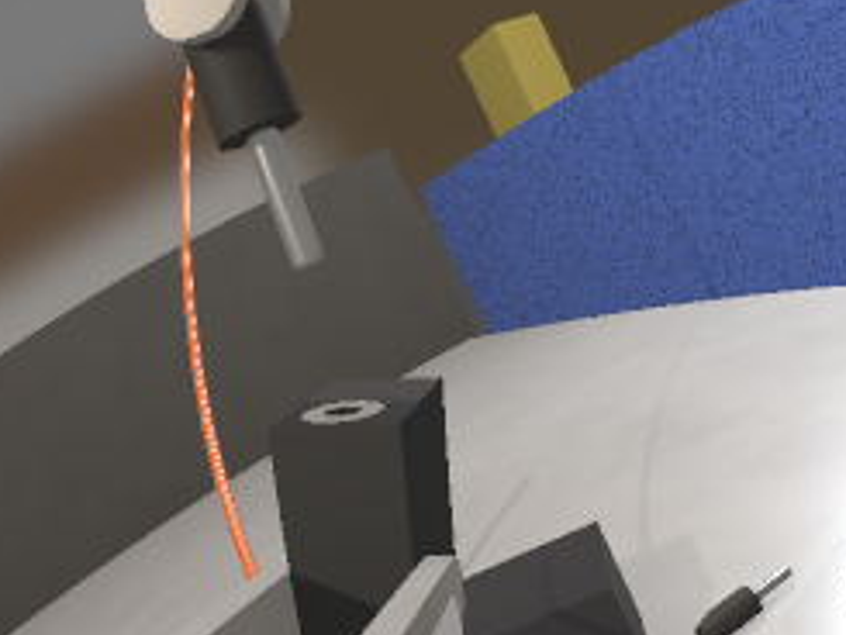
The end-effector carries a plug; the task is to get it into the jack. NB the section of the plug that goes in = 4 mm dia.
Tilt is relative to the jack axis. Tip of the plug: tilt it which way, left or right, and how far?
17° to the left

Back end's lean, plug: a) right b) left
b

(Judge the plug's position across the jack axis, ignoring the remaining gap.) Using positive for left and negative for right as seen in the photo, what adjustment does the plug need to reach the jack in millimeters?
-2.4 mm

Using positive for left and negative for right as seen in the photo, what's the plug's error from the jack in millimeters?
+2.4 mm

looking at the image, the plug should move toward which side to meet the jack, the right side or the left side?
the right side

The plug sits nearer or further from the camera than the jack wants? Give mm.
Further, 4.4 mm.

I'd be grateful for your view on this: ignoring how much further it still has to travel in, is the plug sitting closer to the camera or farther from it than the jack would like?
farther
